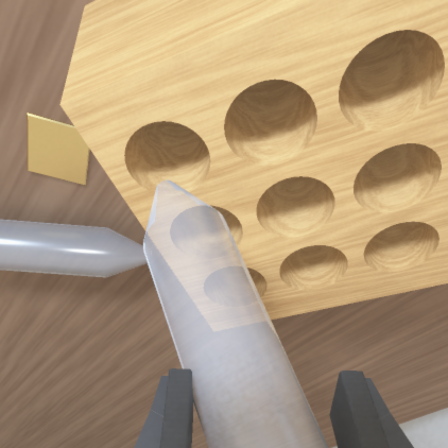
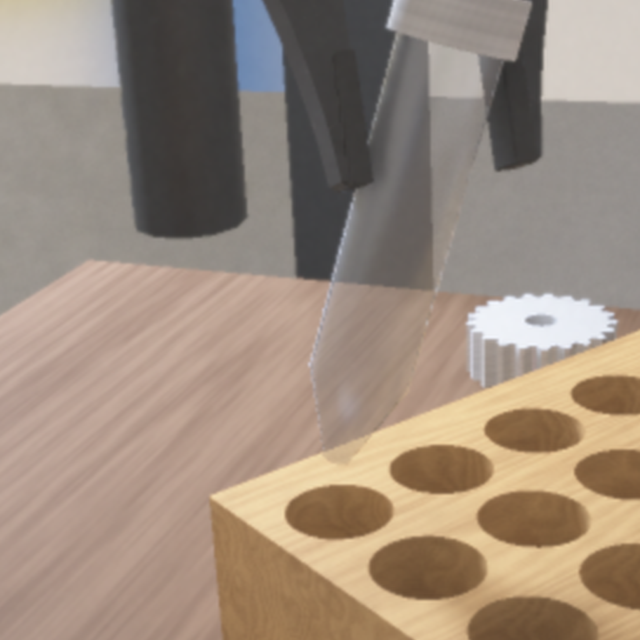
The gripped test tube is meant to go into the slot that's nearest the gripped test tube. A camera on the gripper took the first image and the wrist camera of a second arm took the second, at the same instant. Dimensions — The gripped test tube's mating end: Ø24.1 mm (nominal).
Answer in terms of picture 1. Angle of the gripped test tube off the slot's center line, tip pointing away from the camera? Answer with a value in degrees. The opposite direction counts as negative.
+3
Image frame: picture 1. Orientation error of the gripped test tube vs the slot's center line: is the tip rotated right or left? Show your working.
Tip at [165, 188]
50 mm back along its center line: [217, 320]
If it were straight, that would be at [154, 329]
The difference has a component of 61.0 px right
At about 4.01 px/mm, that's 61.0 / 4.01 = 15.2 mm
Its rear end leans asin(15.2 / 50) = 18° that way, so its tip points left
Answer: left
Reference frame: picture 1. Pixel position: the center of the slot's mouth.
[167, 161]
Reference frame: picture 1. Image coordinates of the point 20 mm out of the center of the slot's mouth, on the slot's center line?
[164, 207]
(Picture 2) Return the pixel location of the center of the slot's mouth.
[339, 511]
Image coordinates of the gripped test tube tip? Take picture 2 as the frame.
[336, 459]
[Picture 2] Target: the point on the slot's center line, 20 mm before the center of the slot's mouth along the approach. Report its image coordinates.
[335, 437]
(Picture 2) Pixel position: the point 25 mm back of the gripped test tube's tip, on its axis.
[362, 363]
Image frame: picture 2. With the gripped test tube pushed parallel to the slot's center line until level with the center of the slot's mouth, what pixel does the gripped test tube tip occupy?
[338, 508]
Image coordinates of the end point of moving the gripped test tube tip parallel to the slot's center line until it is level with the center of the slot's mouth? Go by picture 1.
[168, 158]
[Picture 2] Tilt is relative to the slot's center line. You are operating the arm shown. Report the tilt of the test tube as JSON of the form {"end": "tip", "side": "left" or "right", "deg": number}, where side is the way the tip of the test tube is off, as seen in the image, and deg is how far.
{"end": "tip", "side": "left", "deg": 17}
